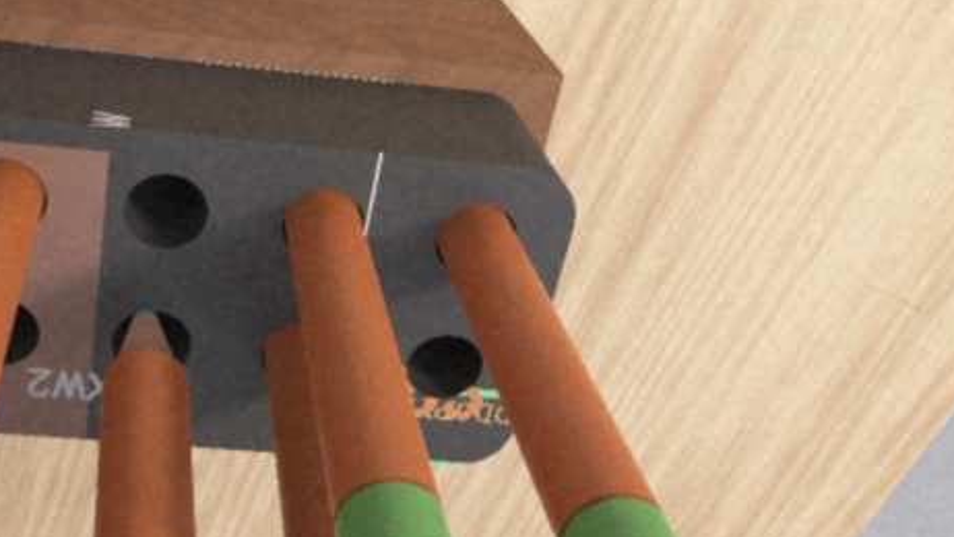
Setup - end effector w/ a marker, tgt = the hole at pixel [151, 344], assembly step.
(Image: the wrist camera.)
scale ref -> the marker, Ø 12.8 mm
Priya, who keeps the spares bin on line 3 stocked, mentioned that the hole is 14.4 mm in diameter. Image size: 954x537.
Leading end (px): (145, 300)
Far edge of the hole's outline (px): (149, 376)
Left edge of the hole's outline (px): (111, 342)
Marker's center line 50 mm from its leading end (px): (145, 520)
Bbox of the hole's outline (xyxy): [111, 310, 191, 376]
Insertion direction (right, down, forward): [-0.05, -0.45, 0.89]
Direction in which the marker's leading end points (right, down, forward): [-0.08, -0.47, 0.88]
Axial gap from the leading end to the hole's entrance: 9.0 mm
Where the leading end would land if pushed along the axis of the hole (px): (147, 272)
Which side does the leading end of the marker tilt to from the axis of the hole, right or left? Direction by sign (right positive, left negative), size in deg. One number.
-2.0
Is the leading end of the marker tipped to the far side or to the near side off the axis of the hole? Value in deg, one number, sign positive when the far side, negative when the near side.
-1.2
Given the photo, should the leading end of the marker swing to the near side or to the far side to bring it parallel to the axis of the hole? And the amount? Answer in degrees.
Far side, 1.2°
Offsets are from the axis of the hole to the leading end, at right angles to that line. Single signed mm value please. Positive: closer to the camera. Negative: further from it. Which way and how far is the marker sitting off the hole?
14.8
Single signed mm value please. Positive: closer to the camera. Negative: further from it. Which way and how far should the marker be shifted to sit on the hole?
-14.8
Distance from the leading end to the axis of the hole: 14.9 mm
